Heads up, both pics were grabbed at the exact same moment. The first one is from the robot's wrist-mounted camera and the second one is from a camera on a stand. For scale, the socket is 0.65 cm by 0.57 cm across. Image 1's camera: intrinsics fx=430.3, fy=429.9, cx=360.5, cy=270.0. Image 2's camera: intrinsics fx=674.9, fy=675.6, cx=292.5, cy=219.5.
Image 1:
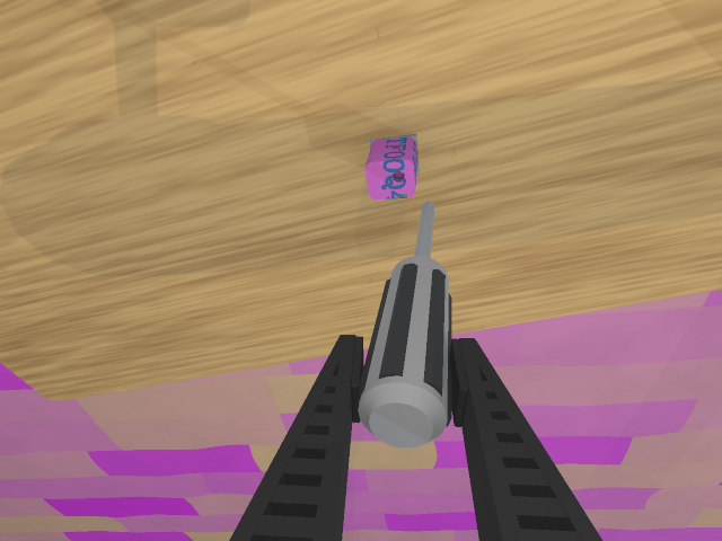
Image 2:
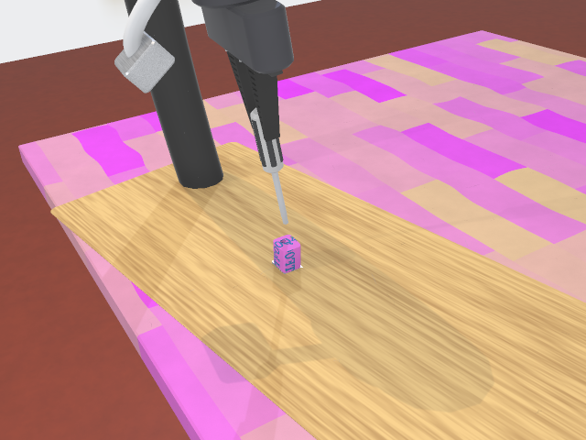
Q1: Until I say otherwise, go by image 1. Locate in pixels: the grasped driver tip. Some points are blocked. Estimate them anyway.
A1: (428, 206)

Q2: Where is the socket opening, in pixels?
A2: (398, 176)

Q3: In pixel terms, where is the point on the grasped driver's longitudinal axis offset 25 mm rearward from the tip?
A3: (426, 226)

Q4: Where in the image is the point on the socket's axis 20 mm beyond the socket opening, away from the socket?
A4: (395, 197)

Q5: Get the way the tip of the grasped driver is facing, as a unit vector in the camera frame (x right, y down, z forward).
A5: [0.18, -0.48, 0.86]

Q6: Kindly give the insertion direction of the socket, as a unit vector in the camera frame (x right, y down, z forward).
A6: [0.13, -0.64, 0.76]

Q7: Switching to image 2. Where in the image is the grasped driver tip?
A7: (285, 222)

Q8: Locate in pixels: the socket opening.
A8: (283, 241)

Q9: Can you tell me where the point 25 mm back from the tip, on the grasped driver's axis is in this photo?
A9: (281, 204)

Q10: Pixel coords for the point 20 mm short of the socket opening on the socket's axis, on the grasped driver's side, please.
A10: (282, 225)

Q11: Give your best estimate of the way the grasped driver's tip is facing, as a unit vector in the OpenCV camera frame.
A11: [0.16, 0.74, 0.66]

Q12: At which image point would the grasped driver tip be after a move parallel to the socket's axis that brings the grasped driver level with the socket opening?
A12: (285, 230)

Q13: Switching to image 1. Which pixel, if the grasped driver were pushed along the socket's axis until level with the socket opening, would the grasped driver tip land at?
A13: (429, 196)

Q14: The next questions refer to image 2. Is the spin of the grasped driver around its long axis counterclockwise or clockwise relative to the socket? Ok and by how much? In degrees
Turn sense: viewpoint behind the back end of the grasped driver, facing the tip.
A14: 5° counterclockwise

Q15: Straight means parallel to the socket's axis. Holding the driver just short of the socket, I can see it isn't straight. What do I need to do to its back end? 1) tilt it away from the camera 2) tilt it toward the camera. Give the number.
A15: 1

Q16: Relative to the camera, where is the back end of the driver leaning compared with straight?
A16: Toward the camera

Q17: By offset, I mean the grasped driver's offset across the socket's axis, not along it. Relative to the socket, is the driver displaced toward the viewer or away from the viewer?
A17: Away from the viewer
